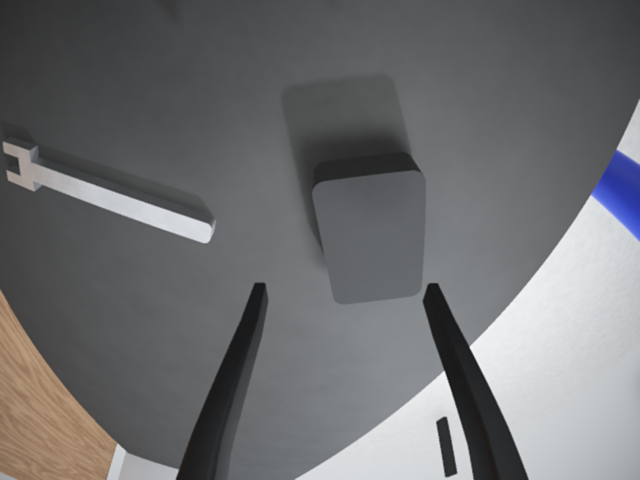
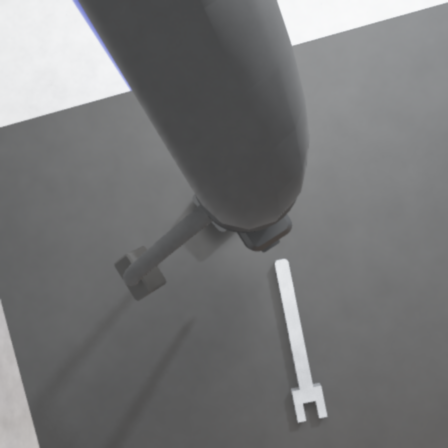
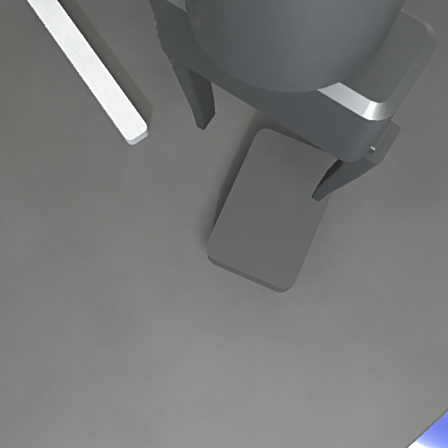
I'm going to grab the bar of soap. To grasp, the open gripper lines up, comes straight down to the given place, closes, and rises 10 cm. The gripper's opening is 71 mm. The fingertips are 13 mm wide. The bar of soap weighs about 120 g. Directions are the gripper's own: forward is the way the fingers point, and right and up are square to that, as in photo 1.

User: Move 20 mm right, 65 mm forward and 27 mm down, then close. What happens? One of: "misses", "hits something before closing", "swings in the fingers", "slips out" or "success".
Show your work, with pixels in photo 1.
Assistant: Open fingertips: (316, 250) and (421, 251)
Their height above the table: 9 mm
Way in: clear.
The fingers overlap it by 18 mm from their tips.
Width at the pads: 61 mm
Once gripped, the pads press on it about 10° from head-on.
Weight: about 120 g
Center of mass: (372, 234), 17 mm horizontally from the middle of where it's gripped
The pads can hold that.
Answer: success

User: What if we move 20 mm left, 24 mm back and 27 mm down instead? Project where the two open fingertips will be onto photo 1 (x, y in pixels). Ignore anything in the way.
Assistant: (226, 366) and (380, 371)

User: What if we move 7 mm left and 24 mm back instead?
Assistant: (240, 334) and (420, 335)
